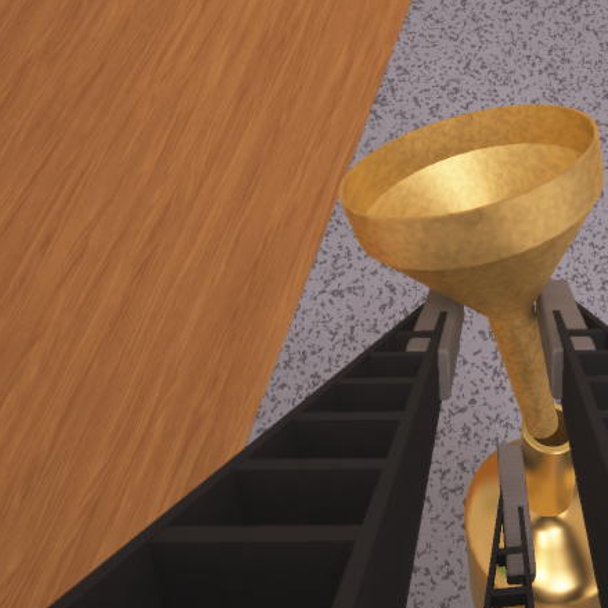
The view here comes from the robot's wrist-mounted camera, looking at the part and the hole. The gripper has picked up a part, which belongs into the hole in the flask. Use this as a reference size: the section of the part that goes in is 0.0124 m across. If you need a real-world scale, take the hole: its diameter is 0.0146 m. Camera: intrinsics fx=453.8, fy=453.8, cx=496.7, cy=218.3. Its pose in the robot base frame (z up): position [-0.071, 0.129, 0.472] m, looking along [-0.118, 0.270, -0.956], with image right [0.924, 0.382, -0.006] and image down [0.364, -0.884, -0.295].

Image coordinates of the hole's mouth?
(550, 426)
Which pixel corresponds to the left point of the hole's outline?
(528, 423)
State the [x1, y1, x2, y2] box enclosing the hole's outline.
[528, 407, 573, 446]
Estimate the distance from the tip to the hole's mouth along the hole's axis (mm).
10.1 mm
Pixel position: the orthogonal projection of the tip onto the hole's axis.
(552, 405)
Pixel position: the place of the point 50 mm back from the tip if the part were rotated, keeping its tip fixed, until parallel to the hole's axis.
(549, 290)
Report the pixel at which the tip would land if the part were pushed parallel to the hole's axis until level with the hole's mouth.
(540, 444)
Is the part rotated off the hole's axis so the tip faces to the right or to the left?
Right
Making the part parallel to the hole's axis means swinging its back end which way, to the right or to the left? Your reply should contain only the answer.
Right
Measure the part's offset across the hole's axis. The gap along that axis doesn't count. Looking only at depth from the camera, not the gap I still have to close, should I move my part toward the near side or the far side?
Toward the far side.
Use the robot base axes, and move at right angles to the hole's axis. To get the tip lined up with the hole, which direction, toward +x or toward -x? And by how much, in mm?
+x, 1.7 mm
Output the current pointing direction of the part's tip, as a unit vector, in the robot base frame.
[0.45, -0.53, -0.72]
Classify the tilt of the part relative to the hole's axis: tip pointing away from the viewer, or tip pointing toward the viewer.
Away
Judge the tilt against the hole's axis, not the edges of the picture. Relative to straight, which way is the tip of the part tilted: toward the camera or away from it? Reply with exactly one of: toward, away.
away
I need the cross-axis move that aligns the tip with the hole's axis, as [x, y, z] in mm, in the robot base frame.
[1.7, 5.8, -4.6]
